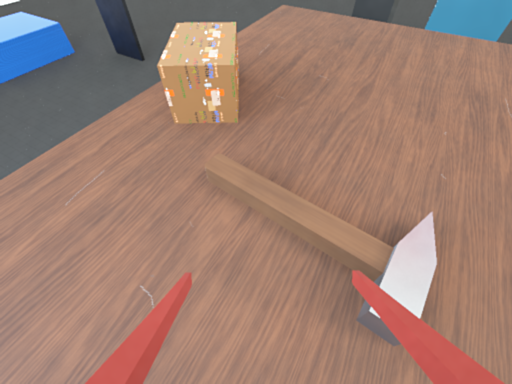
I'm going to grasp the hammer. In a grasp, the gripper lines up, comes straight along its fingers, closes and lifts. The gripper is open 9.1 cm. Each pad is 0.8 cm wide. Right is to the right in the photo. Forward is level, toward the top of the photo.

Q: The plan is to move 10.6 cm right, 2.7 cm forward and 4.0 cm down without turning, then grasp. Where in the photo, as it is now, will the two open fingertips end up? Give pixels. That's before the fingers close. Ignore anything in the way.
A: [348, 261] and [467, 260]

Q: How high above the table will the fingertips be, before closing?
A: 2.0 cm

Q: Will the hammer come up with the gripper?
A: No

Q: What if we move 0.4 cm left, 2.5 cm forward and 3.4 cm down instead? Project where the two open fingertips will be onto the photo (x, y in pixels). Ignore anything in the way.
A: [201, 261] and [324, 259]

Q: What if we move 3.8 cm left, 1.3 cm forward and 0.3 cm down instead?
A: [133, 258] and [283, 256]

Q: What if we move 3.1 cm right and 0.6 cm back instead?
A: [245, 289] and [410, 287]

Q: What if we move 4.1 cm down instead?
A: [203, 299] and [334, 297]

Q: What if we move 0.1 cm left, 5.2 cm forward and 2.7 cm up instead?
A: [195, 177] and [344, 176]

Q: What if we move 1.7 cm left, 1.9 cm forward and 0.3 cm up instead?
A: [166, 245] and [317, 243]

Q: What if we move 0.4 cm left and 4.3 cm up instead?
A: [162, 243] and [372, 241]
